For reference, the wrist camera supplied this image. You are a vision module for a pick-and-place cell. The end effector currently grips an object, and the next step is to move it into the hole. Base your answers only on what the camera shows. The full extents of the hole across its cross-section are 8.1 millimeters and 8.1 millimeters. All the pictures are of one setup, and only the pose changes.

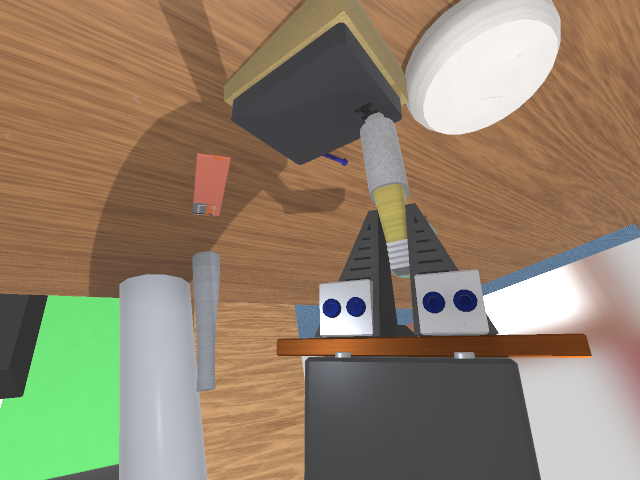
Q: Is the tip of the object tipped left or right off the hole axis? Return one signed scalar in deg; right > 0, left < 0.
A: -5

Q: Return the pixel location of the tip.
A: [375, 116]

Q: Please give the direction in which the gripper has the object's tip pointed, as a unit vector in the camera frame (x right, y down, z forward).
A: [-0.06, -0.91, 0.42]

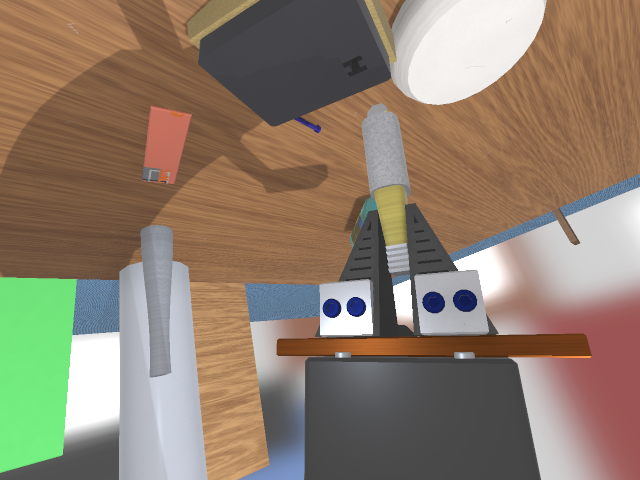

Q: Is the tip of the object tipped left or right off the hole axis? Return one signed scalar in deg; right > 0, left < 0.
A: -2

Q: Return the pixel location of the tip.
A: [377, 107]

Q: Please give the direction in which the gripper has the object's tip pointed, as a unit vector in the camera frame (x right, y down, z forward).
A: [-0.06, -0.95, 0.30]

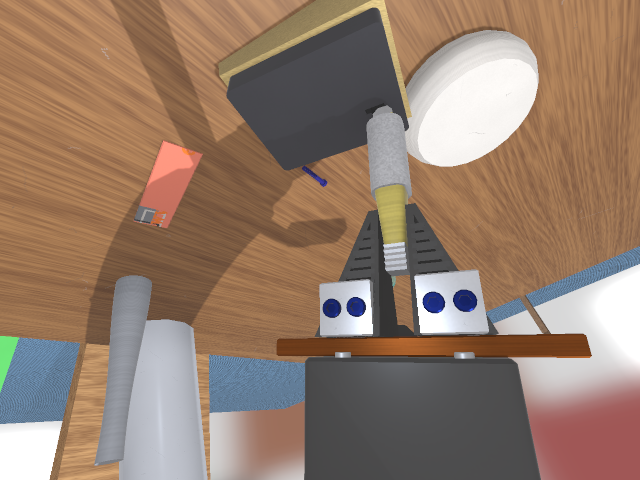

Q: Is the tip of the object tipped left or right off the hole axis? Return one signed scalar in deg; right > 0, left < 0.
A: 4

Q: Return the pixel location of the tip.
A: [383, 109]

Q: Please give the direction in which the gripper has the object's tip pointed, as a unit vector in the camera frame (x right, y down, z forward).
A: [0.00, -0.94, 0.34]
